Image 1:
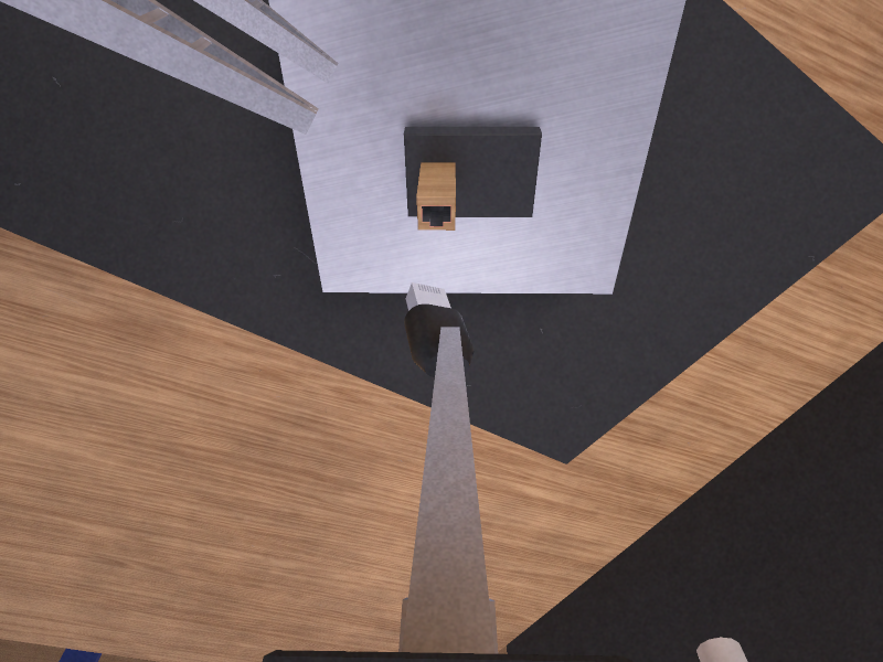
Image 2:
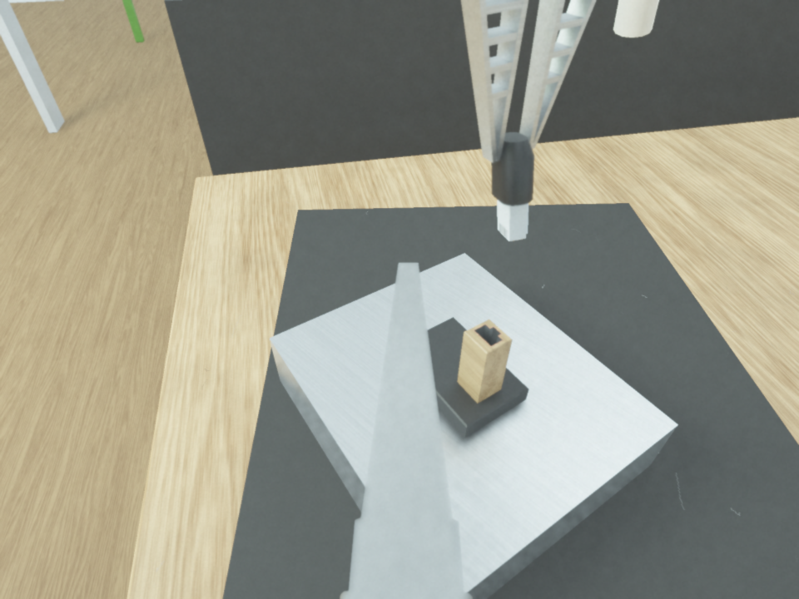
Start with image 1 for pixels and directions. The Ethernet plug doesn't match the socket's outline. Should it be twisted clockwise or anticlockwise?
anticlockwise
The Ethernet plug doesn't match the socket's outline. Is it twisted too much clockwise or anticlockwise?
clockwise
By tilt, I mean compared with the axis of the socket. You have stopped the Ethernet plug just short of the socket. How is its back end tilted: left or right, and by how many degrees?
Right, 12°
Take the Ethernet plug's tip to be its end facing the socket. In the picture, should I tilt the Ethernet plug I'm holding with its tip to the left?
No
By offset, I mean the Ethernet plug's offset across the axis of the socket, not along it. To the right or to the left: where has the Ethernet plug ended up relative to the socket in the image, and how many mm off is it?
To the left, 2.4 mm
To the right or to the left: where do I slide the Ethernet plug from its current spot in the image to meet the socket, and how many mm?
To the right, 2.4 mm
